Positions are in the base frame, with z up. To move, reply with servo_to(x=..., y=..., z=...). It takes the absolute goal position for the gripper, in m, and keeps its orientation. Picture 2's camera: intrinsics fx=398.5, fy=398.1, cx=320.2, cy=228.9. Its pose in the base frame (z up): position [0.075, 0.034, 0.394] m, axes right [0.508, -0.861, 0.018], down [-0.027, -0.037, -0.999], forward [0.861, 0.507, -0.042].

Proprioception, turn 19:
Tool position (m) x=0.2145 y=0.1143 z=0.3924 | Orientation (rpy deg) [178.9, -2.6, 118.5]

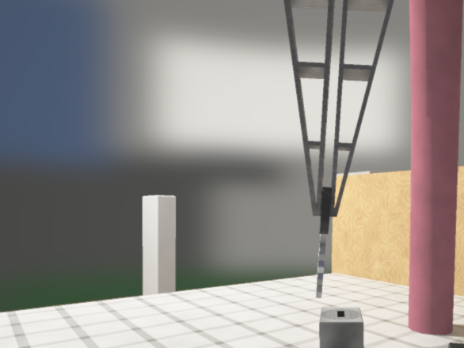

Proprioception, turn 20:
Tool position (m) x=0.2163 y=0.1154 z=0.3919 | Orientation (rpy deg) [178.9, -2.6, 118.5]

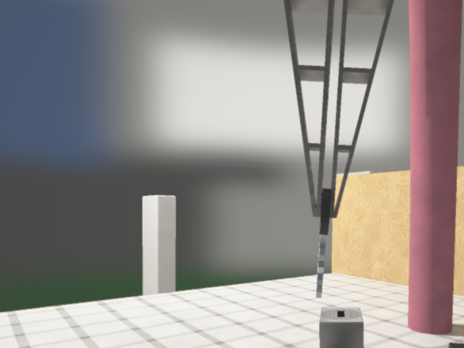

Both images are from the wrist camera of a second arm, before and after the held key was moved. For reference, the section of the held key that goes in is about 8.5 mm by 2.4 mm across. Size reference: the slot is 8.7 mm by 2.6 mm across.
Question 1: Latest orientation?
[178.9, -2.6, 118.5]
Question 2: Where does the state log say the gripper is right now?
x=0.2163 y=0.1154 z=0.3919
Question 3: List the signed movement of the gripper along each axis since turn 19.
x=0.0018 y=0.0011 z=-0.0005
